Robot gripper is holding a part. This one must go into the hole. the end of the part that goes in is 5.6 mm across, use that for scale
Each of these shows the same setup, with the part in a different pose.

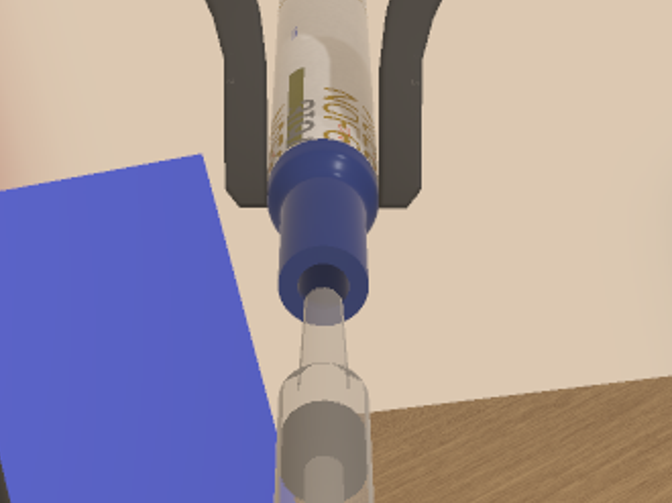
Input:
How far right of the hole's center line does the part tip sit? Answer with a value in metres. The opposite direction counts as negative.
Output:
0.0000

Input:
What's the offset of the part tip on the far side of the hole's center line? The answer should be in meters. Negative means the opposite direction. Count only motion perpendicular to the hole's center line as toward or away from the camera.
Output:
0.0000

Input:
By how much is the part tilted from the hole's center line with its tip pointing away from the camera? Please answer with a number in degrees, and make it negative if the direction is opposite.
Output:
0
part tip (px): (323, 304)
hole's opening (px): (323, 286)
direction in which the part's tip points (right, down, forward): [-0.02, -0.68, 0.74]

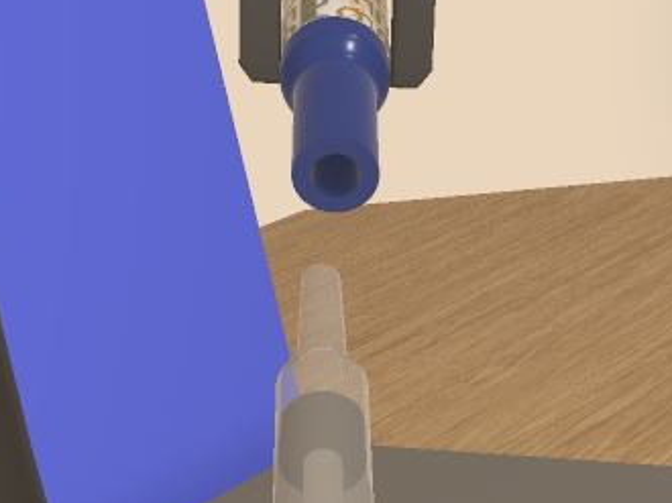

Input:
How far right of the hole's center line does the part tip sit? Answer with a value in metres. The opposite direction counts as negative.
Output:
-0.0017

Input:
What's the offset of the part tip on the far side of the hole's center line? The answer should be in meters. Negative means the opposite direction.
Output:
0.0015

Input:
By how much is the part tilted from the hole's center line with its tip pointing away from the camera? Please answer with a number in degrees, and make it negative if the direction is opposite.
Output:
5
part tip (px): (321, 280)
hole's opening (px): (335, 175)
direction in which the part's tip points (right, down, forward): [-0.02, -0.73, 0.69]

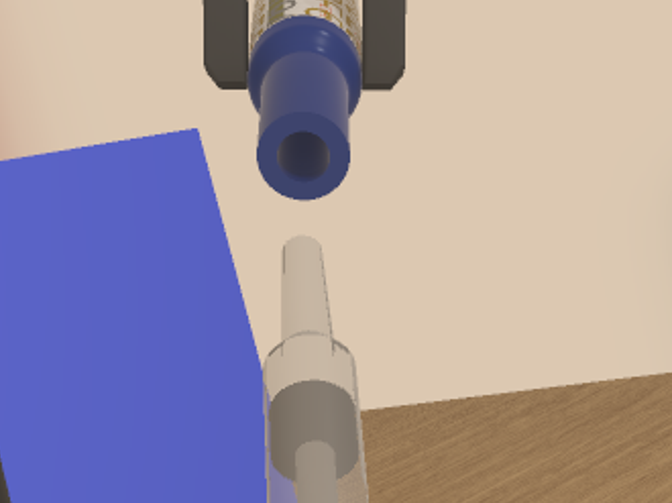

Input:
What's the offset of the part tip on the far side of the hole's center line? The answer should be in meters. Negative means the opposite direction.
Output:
0.0060

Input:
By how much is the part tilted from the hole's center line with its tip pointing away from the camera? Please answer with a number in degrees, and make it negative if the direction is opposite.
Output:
-9
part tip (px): (302, 251)
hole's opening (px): (303, 157)
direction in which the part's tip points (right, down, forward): [-0.06, -0.78, 0.62]
